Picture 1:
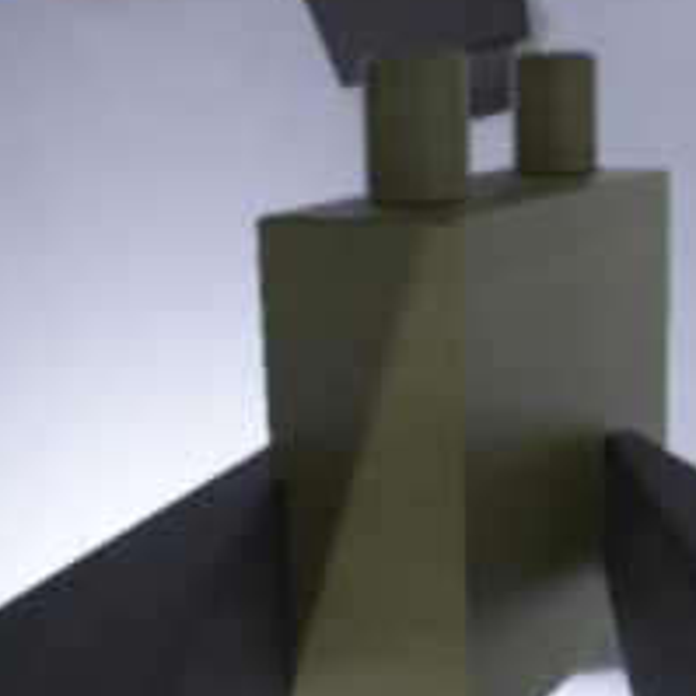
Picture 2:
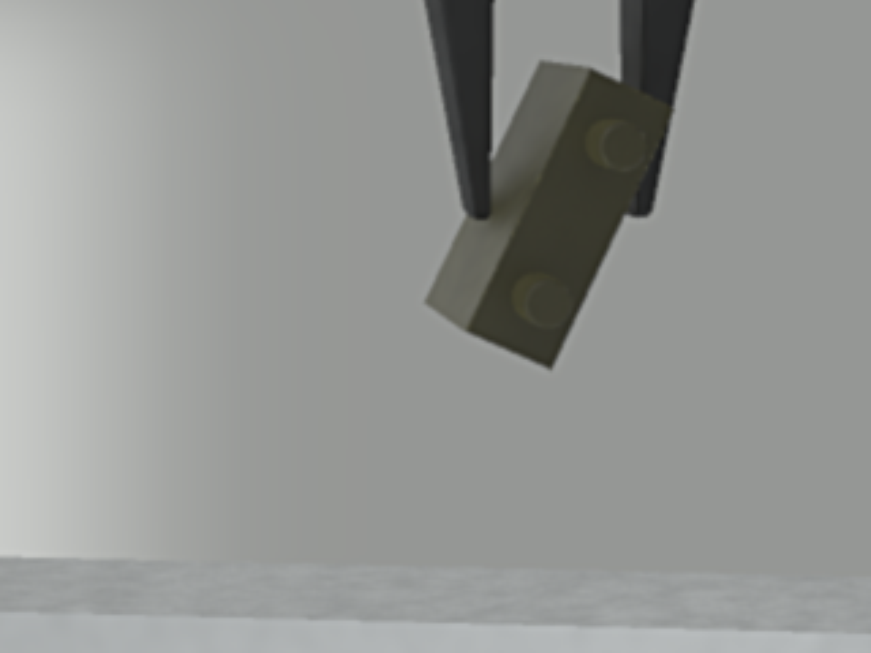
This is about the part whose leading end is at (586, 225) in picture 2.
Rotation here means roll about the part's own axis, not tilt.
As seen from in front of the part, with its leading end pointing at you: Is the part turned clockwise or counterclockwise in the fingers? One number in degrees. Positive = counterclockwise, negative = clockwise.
-25
